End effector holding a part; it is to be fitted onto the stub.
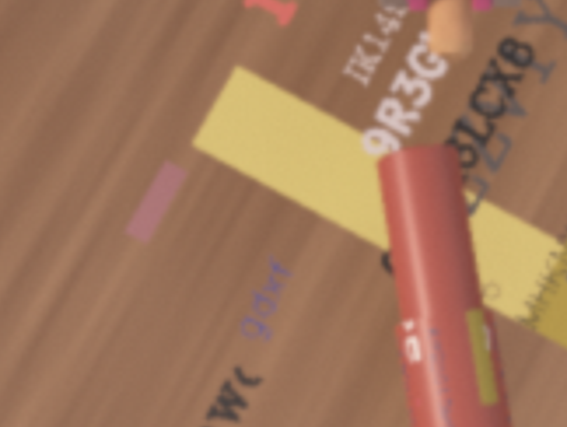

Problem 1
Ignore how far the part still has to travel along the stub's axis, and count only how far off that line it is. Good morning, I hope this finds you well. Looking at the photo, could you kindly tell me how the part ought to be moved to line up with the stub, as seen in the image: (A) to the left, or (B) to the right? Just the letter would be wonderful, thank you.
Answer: B
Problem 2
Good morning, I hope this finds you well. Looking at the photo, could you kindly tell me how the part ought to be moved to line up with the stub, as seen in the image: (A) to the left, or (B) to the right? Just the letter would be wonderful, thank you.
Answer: B
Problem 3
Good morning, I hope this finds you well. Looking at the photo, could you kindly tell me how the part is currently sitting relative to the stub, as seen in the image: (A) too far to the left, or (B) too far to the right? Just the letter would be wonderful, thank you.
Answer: A
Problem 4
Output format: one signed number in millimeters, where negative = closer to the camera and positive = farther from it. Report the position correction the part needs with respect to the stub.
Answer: -3.6
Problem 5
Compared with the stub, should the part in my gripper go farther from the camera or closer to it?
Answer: It should go closer to the camera.
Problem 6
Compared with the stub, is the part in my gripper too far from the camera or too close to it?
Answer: It's too far from the camera.
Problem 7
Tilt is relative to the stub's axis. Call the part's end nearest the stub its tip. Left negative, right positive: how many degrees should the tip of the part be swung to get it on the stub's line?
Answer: 9°
